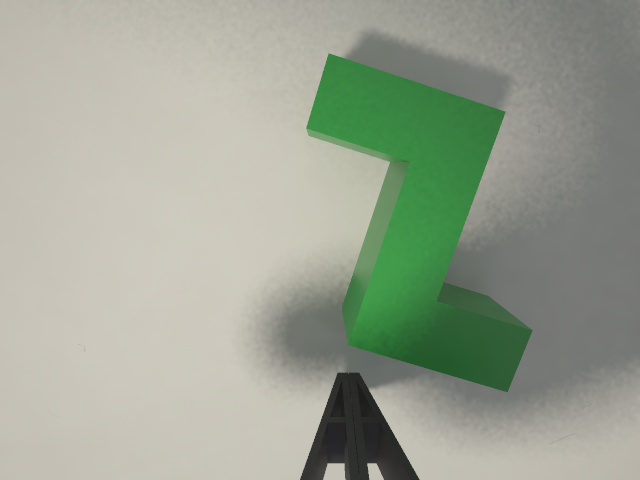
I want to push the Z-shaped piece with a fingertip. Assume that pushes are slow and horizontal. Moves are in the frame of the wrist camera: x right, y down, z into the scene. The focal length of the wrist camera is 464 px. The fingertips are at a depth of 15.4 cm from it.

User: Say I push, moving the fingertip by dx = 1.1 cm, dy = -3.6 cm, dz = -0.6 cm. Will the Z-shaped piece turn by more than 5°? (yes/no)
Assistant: no

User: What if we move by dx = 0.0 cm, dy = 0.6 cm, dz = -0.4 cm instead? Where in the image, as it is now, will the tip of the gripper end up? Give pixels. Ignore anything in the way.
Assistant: [348, 412]
